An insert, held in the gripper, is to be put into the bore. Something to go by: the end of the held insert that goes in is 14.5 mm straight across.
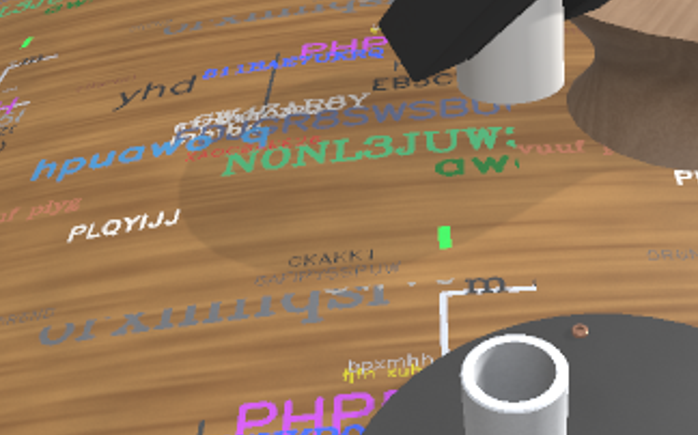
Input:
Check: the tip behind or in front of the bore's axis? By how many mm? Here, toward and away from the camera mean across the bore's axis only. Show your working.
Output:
Tip at (510, 80), bore at (514, 371)
Gap along the axis ≈ 56.9 mm
Pushed straight in, it lands at (516, 360)
Its miss has a component of 10.3 px away from the viewer
Scale that way ≈ 4.07 px/mm
Offset = 10.3 / 4.07 = 2.5 mm
Answer: behind, 2.5 mm
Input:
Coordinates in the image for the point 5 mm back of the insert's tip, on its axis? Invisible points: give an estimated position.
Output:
(509, 48)
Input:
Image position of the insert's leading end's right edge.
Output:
(564, 79)
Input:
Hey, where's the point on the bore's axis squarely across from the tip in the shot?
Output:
(508, 89)
